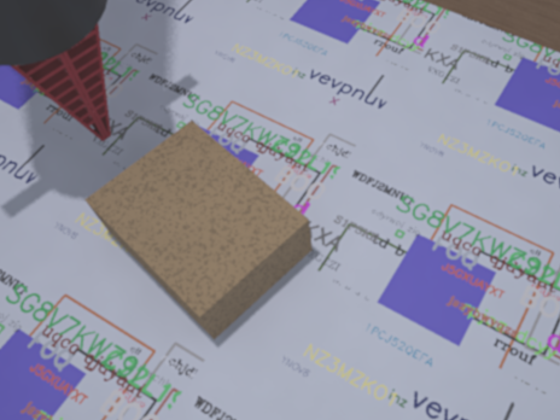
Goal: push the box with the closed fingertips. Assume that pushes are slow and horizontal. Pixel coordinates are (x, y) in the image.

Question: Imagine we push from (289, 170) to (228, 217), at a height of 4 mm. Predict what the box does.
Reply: It slides along with almost no turn.
